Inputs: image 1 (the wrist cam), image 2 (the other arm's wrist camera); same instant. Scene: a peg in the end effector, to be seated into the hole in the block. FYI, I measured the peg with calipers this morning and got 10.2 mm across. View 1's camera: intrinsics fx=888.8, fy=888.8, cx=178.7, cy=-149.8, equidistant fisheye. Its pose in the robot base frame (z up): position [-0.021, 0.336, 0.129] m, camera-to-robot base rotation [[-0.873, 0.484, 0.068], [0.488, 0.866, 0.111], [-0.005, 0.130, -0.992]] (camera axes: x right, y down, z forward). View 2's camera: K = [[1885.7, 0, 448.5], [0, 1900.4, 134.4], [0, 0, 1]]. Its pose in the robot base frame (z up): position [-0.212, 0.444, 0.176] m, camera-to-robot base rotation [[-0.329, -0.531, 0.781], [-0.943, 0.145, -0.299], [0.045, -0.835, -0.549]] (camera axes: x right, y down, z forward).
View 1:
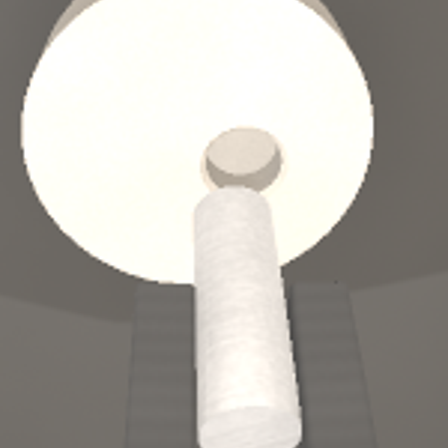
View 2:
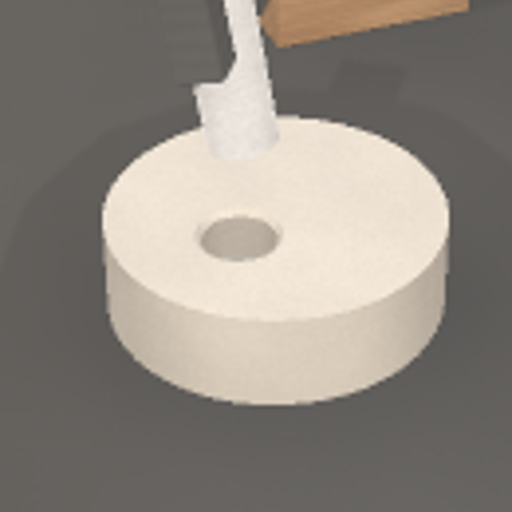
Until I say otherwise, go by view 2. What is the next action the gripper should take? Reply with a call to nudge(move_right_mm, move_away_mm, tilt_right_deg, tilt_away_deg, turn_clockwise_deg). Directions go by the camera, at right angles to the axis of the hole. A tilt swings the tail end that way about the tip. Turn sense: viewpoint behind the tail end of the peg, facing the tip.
nudge(-0.8, -2.3, 9, -2, 0)
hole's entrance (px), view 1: (244, 165)
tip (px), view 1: (232, 216)
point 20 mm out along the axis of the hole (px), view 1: (254, 239)
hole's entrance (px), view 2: (239, 234)
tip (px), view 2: (243, 140)
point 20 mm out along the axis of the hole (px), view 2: (237, 115)
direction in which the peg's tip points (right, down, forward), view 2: [0.11, 0.84, 0.53]
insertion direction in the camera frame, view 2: [-0.05, 0.83, 0.55]
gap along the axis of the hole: 14.5 mm
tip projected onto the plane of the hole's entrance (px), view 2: (244, 224)
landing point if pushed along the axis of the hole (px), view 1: (227, 165)
